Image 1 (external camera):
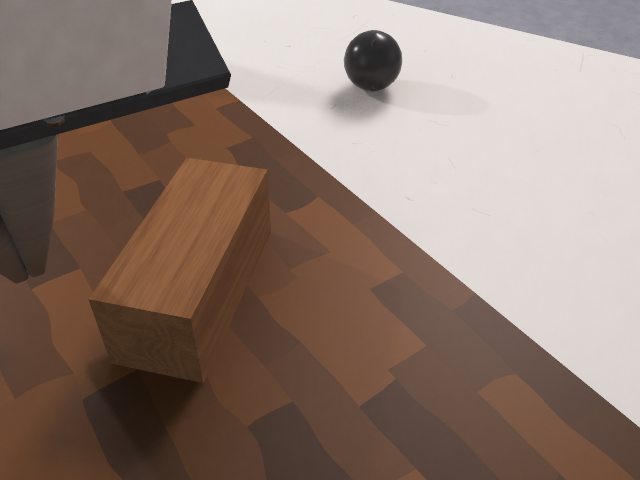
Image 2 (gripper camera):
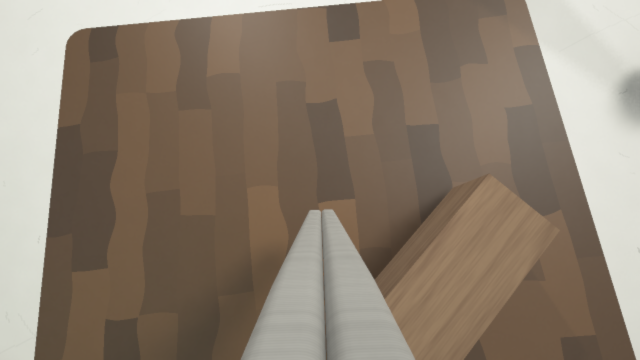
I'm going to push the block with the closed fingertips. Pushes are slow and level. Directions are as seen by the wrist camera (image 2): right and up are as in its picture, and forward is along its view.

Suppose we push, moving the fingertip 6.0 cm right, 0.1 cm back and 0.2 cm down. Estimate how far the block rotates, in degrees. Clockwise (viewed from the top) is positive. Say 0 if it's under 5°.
25
